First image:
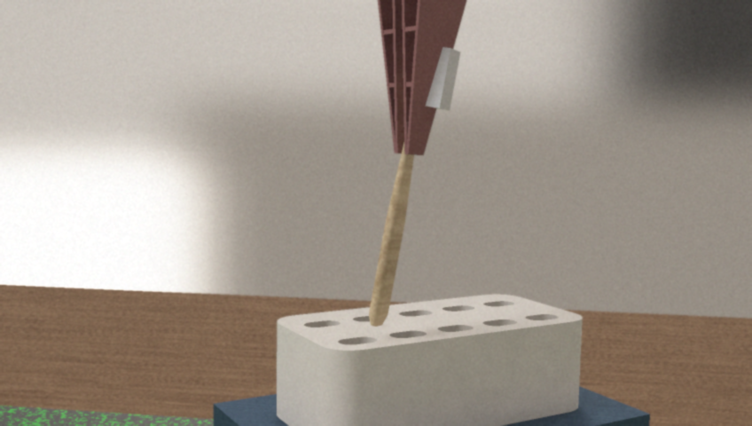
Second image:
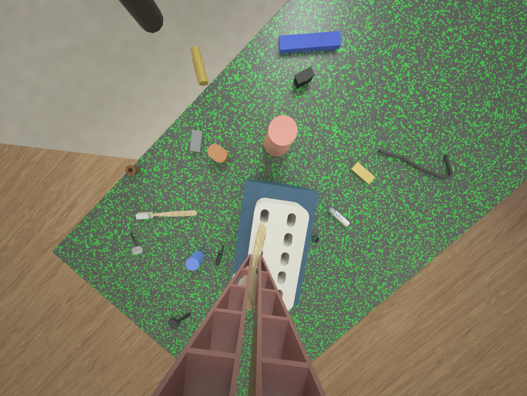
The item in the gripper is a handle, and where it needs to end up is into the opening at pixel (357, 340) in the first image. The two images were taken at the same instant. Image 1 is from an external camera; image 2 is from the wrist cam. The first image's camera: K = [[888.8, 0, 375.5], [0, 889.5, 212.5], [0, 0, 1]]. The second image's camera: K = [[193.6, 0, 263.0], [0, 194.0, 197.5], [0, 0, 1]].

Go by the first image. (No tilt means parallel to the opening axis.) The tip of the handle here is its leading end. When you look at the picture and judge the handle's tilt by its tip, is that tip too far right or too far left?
The tip is too far left.
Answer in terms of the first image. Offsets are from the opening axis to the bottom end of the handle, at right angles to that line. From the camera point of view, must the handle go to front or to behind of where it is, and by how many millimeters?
To front, 4.0 mm
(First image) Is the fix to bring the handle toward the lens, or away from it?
Toward the lens, 4.0 mm.
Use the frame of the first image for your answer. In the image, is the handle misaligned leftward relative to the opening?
No
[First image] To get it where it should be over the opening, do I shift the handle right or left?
left
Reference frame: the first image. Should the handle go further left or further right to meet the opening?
left
